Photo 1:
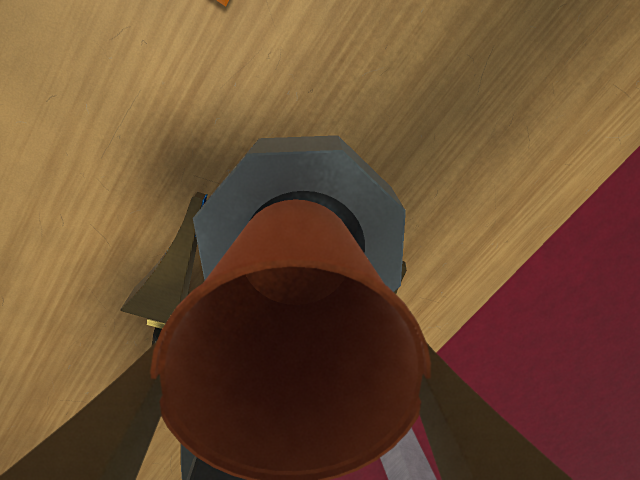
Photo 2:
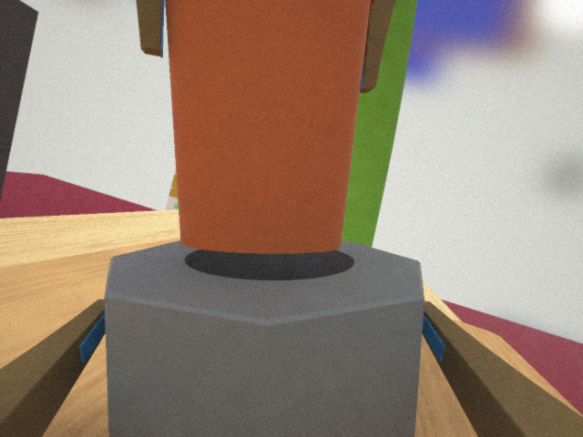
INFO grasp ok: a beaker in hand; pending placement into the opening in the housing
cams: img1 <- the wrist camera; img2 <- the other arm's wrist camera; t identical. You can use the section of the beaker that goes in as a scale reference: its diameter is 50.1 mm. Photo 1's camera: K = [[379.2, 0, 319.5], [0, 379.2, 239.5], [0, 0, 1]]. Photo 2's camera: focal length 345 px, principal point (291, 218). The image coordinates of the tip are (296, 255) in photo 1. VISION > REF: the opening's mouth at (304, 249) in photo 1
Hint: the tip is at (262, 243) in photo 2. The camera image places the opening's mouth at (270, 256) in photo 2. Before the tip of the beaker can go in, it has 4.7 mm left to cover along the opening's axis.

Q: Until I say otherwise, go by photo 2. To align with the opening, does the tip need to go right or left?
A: Right
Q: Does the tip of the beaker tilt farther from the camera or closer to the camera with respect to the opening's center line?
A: Closer
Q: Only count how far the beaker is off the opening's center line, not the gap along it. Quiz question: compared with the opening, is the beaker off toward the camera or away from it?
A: Toward it
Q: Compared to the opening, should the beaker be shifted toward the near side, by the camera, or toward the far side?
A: Toward the far side, 1.7 mm.
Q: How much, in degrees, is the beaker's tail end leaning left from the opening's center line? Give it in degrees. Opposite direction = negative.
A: -1
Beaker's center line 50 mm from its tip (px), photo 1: (295, 318)
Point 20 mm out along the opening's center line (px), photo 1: (302, 271)
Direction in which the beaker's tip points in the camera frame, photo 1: [-0.05, -0.35, 0.93]
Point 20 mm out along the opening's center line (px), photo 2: (272, 195)
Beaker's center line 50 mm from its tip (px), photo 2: (266, 86)
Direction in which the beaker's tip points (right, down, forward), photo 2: [-0.03, 1.00, 0.02]
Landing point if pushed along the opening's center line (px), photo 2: (261, 257)
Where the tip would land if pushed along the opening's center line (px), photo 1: (296, 250)
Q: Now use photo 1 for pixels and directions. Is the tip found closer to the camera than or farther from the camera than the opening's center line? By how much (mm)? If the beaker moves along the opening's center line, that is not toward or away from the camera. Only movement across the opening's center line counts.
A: Farther, 0.9 mm
